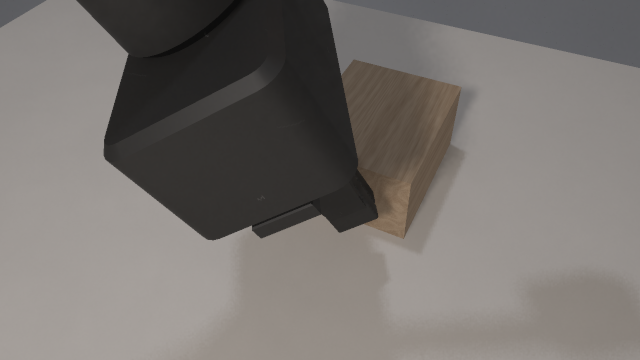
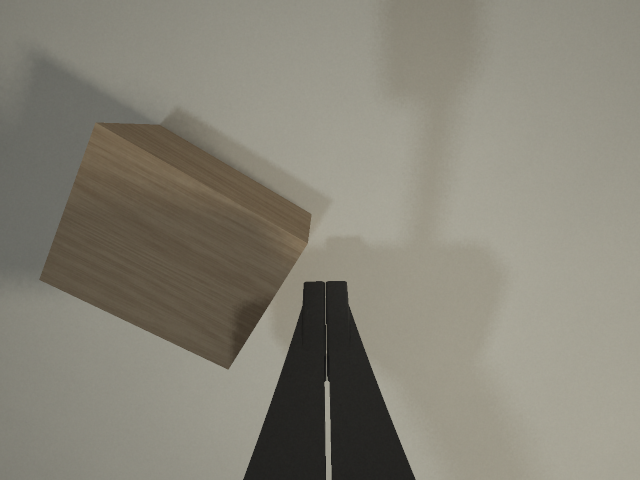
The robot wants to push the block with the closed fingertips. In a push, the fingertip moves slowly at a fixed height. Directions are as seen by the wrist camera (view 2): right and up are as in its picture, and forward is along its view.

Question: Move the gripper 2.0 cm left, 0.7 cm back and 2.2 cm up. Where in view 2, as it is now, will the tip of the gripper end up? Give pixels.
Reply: (271, 239)

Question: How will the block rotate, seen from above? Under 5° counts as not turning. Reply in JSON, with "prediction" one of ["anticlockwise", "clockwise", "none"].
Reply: {"prediction": "anticlockwise"}
